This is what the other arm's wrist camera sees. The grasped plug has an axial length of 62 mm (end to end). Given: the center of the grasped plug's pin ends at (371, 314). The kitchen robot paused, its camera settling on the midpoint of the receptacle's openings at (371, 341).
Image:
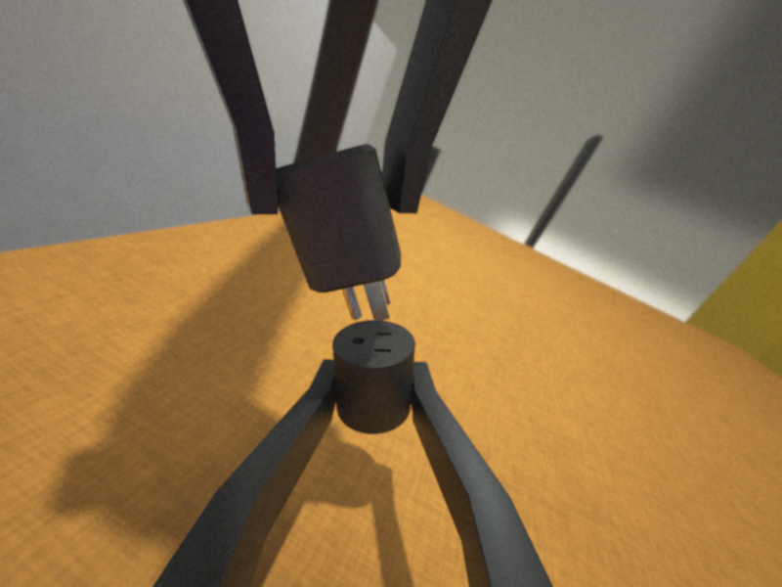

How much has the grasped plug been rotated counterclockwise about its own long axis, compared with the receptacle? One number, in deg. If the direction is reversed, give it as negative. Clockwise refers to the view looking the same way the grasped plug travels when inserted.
1

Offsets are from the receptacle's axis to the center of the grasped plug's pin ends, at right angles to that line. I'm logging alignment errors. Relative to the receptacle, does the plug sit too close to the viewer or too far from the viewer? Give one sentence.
It sits too close to the viewer.

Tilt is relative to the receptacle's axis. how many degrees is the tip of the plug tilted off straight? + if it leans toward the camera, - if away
+2°

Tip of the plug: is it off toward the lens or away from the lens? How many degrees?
Toward the lens, 2°

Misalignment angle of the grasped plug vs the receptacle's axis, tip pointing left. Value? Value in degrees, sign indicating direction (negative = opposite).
-15

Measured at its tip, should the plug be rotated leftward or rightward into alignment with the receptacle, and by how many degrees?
Leftward, 15°

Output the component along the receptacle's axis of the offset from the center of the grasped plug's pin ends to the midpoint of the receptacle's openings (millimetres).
16

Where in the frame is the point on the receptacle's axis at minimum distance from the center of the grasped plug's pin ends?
(371, 310)

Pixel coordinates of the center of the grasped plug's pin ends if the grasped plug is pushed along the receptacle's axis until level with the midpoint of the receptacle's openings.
(371, 346)
